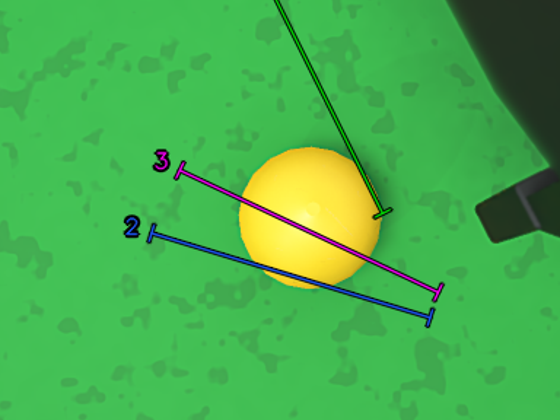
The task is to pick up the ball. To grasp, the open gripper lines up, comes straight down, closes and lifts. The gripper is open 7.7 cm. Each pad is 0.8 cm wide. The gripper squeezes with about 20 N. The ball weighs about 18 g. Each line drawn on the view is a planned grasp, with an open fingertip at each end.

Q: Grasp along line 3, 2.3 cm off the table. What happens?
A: It's held firmly, and lifts cleanly.
